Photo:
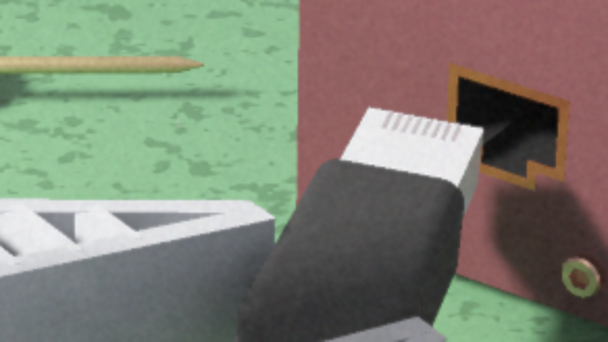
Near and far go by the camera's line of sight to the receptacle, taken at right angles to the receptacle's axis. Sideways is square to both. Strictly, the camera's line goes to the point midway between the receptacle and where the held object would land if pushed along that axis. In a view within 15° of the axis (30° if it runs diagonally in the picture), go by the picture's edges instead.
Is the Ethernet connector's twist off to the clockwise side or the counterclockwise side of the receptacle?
clockwise

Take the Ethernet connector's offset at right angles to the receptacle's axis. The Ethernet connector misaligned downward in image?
No

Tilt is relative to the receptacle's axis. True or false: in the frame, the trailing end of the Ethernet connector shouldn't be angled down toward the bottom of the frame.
True

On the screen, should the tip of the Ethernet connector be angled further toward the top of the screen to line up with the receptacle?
No

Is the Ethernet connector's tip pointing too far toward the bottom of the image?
No

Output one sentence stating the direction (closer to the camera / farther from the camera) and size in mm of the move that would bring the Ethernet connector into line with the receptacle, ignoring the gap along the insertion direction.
Move it 1.8 mm closer to the camera.

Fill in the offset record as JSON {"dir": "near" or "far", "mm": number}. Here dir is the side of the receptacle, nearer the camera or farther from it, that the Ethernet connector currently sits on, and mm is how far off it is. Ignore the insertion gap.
{"dir": "far", "mm": 1.8}

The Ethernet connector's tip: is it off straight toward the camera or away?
Away, by 14°.
